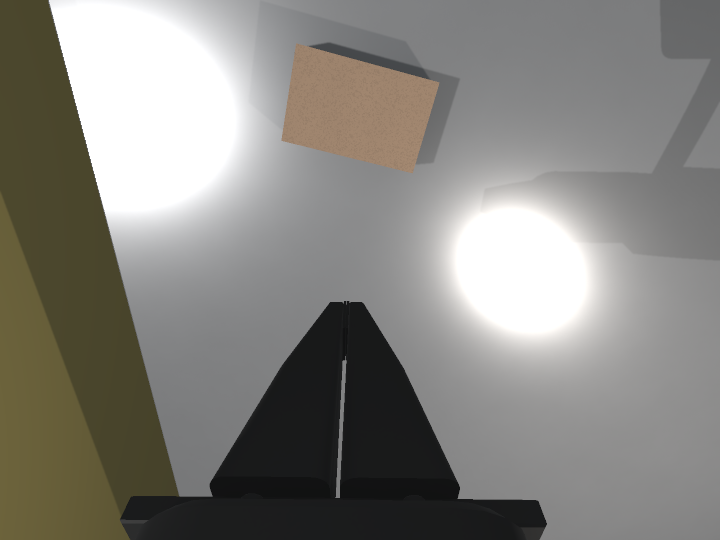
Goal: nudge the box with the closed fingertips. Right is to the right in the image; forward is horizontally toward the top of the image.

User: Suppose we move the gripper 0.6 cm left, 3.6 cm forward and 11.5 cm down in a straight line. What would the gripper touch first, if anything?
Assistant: Nothing
